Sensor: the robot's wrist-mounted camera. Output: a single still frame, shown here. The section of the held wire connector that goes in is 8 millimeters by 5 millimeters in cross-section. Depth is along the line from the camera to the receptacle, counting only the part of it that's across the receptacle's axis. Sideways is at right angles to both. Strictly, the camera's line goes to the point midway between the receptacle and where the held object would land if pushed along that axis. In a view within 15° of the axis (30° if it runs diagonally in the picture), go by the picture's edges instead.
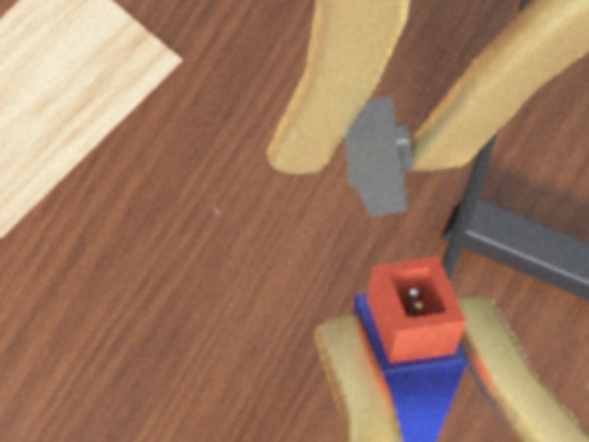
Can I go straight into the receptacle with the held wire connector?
Not yet. Swing the held wire connector's tail end 6 degrees to the right and 28 degrees further from the camera, pivoting on its tip. Turn it 10 degrees anticlockwise, as seen from its tail end. Move the held wire connector 7 mm to the right and 6 mm nearer to the camera. Then guide it straight in.

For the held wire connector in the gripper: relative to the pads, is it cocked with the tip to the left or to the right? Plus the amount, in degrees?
right, 27 degrees

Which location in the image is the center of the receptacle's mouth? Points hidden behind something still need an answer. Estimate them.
(417, 292)

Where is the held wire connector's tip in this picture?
(385, 187)

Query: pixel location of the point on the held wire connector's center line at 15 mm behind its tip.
(373, 150)

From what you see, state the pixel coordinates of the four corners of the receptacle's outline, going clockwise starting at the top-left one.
(389, 273), (428, 266), (448, 312), (406, 319)

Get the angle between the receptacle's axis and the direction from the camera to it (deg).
38 degrees

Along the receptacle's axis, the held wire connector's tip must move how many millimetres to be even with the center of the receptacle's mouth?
15 mm

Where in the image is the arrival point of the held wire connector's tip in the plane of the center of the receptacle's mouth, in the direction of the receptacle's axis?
(372, 256)
